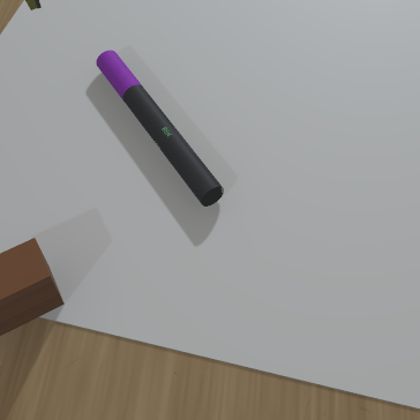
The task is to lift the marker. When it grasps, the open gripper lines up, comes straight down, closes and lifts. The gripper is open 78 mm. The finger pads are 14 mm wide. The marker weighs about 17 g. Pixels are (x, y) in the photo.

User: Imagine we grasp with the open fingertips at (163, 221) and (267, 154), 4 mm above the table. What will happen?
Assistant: It's held firmly, and lifts cleanly.
